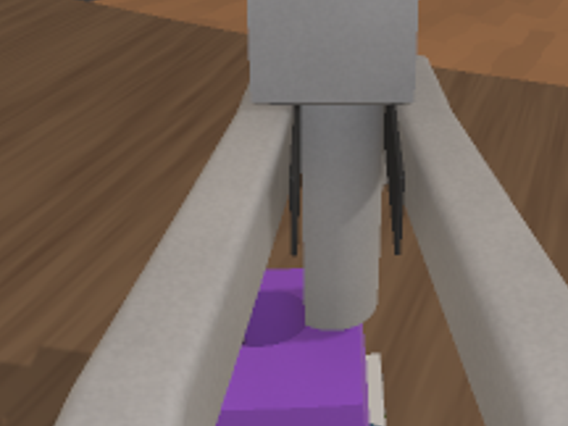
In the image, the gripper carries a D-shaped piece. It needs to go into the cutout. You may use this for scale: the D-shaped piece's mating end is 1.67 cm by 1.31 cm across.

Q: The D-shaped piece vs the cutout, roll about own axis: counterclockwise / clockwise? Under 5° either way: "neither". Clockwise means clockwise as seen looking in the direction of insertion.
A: neither

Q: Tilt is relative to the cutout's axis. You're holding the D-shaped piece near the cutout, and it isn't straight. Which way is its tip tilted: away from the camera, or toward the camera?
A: away

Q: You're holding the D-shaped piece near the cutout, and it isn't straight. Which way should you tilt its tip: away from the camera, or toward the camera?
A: toward

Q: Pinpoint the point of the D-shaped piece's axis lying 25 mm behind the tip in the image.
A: (332, 198)

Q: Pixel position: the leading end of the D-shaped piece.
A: (331, 303)

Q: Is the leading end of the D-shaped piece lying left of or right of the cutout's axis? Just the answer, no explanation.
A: right

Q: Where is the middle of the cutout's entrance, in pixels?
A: (262, 317)

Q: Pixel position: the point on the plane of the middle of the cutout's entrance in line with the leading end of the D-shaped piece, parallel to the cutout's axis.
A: (332, 312)

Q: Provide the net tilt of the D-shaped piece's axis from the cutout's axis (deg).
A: 9
